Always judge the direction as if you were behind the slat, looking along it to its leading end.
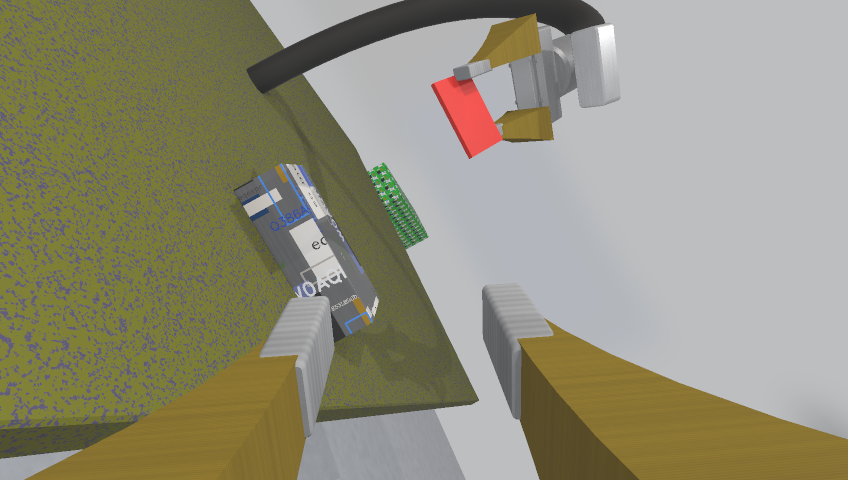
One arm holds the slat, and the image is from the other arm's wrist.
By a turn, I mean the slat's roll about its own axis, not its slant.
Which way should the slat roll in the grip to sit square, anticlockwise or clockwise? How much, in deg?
Anticlockwise, 19°
